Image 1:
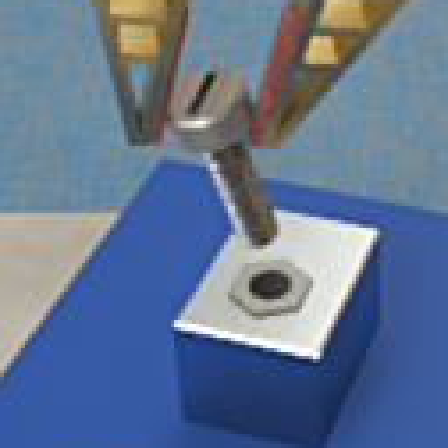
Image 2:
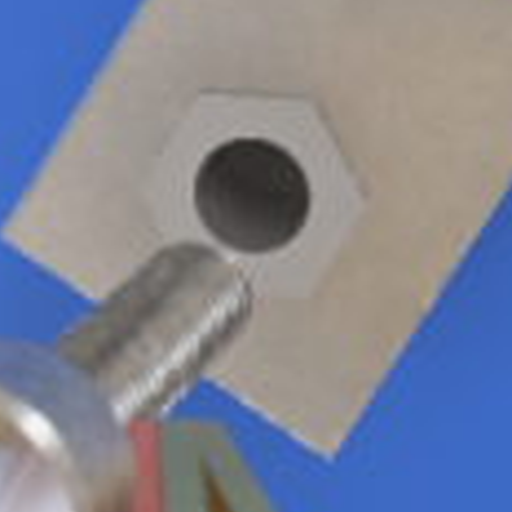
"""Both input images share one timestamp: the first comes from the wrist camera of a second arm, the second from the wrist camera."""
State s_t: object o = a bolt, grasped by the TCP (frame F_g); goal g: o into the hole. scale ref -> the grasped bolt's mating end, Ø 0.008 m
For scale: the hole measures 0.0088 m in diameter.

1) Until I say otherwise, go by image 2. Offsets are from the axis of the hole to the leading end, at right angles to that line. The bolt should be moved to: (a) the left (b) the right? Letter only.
b
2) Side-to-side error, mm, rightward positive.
-2 mm
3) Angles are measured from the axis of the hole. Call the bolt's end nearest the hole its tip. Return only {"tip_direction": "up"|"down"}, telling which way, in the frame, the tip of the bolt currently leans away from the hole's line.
{"tip_direction": "up"}
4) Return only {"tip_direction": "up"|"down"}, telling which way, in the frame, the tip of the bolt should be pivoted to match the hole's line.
{"tip_direction": "down"}
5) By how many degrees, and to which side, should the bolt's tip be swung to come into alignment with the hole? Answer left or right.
14 degrees, left
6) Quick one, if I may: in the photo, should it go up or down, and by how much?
Up, 3 mm
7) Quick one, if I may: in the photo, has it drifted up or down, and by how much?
Down, 3 mm
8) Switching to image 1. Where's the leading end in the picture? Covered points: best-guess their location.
(259, 234)
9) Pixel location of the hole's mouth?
(270, 284)
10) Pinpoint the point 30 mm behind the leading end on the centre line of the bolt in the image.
(214, 123)
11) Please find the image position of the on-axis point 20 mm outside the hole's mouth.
(266, 206)
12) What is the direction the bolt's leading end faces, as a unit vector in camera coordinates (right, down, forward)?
[0.16, 0.72, 0.68]
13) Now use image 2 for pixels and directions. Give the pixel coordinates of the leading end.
(201, 292)
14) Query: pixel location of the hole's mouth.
(251, 195)
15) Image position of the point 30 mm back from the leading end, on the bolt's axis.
(19, 462)
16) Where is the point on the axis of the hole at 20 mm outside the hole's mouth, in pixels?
(224, 261)
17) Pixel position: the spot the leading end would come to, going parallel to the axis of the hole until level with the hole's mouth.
(225, 236)
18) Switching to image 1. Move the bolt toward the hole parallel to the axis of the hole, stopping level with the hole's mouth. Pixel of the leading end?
(263, 297)
